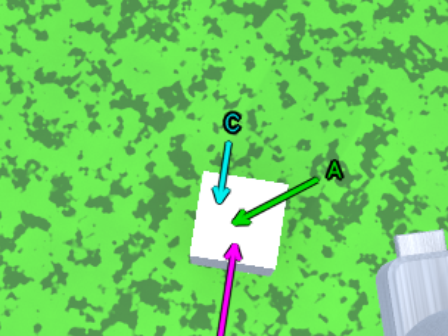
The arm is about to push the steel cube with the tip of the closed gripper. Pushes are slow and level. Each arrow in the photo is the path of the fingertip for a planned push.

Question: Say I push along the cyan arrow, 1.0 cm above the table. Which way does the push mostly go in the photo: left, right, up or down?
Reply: down

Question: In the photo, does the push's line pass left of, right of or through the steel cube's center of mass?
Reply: Left of it

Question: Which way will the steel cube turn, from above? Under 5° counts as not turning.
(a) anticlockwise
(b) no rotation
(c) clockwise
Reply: a
